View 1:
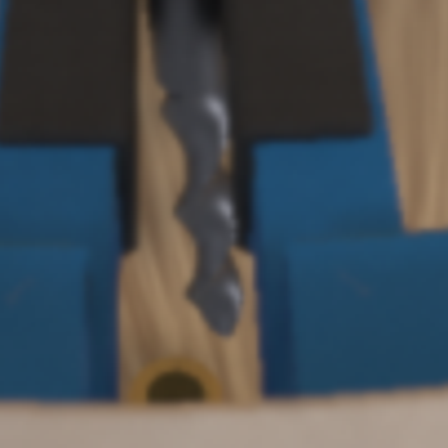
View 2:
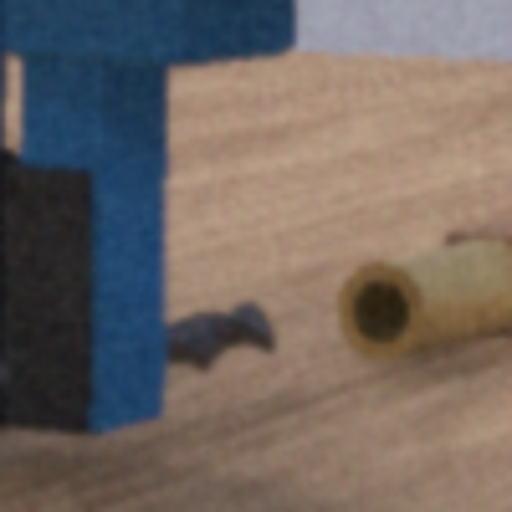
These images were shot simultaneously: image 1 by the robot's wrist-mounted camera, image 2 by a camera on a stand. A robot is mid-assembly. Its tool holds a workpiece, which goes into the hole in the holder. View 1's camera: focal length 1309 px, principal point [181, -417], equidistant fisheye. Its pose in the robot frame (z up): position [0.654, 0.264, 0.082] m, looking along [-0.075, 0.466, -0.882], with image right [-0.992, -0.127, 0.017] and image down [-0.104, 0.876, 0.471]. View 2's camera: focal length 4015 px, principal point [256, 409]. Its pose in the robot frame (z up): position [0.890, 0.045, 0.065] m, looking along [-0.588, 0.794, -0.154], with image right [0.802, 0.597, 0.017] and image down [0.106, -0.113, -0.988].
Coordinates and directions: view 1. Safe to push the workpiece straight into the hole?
No. Swing the workpiece's tail end 3 degrees right, pivoting on its leading end. Shift the workpiece 4.8 mm left. Then slide it straight in.
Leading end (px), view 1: [215, 316]
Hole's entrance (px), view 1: [175, 395]
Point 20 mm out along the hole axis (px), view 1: [172, 317]
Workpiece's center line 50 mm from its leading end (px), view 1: [184, 18]
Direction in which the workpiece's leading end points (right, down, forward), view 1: [0.07, 0.88, 0.47]
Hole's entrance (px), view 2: [380, 311]
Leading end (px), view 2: [259, 327]
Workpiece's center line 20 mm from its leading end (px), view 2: [177, 349]
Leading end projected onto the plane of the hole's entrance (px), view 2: [343, 308]
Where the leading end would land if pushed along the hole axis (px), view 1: [215, 394]
